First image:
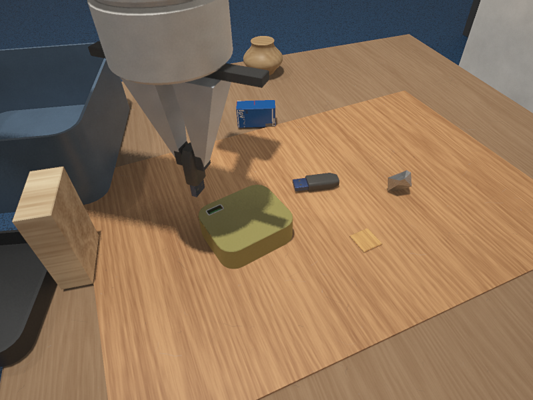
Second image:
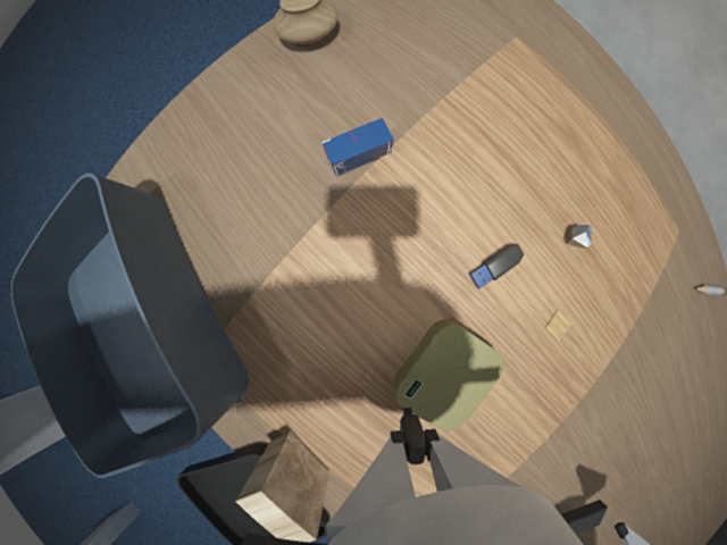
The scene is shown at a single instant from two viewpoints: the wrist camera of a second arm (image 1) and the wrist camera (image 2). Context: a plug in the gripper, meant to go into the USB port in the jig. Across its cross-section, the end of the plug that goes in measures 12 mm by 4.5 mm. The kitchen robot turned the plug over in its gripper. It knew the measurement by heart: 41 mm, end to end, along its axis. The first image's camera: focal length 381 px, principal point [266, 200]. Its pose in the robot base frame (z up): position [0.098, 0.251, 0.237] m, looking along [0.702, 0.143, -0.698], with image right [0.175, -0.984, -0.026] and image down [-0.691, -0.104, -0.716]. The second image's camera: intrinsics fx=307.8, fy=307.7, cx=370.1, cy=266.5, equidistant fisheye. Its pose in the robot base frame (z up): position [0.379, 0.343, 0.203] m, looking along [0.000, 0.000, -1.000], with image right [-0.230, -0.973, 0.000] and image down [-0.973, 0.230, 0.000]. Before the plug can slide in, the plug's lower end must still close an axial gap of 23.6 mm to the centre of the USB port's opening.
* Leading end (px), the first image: [198, 191]
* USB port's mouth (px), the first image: [214, 209]
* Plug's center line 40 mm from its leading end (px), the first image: [190, 148]
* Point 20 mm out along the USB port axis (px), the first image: [211, 191]
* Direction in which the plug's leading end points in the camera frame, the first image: [0.02, 0.72, 0.69]
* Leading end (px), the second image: [406, 416]
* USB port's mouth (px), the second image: [413, 389]
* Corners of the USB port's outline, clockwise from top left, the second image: [416, 379], [422, 383], [410, 398], [404, 394]
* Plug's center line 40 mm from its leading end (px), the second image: [416, 455]
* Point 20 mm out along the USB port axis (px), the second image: [418, 402]
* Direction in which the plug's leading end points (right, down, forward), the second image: [-0.01, 0.01, 1.00]
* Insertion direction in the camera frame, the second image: [0.00, 0.00, 1.00]
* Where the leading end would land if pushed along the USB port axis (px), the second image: [402, 399]
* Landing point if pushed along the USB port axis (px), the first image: [203, 213]

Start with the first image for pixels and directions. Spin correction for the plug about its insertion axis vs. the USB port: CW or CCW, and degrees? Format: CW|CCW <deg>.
CW 34

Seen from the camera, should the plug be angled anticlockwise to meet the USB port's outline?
No

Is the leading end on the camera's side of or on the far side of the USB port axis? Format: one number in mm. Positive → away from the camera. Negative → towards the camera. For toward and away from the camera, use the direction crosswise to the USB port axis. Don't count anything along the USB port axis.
-2

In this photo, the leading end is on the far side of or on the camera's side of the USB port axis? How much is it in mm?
Camera's side, 2 mm

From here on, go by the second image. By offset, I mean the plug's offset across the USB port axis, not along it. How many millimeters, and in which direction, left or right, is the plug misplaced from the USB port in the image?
8 mm, left

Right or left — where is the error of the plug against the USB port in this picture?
Left
